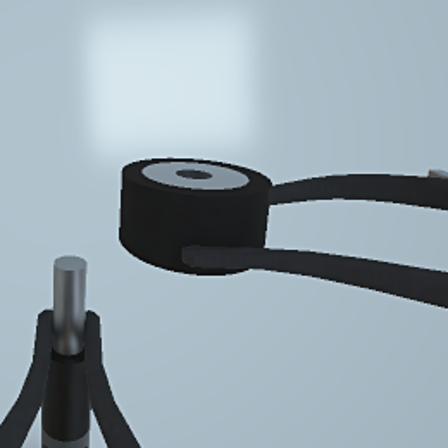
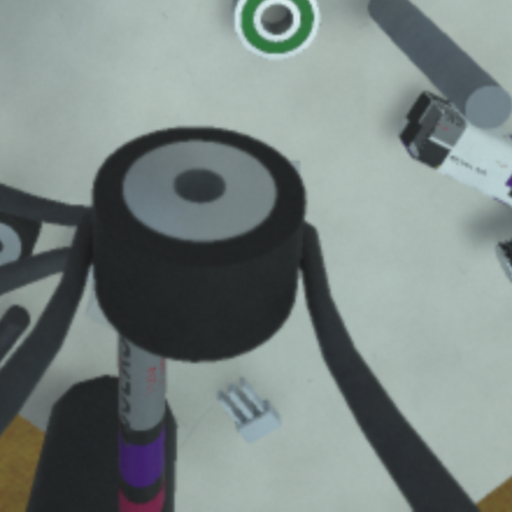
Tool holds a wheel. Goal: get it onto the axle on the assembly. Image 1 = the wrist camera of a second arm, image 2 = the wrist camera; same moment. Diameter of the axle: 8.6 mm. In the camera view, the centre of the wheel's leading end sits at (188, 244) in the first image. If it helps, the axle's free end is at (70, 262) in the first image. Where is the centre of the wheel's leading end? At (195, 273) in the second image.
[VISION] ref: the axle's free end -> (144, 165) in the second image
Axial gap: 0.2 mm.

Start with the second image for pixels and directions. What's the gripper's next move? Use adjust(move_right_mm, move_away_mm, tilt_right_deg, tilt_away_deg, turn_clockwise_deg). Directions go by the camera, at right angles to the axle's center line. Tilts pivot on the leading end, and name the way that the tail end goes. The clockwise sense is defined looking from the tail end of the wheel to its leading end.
adjust(-11.9, 34.5, 0, 0, 0)
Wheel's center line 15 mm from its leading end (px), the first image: (192, 194)
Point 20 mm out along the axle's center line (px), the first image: (72, 188)
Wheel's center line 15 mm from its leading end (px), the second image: (198, 210)
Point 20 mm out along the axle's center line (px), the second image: (144, 94)
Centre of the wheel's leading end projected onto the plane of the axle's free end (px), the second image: (195, 274)
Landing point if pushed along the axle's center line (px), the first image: (188, 244)

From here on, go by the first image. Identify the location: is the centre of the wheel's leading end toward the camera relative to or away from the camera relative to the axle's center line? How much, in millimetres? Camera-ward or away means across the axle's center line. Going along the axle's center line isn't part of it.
Away, 18.7 mm

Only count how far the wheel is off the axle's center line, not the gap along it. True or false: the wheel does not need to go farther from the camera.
True
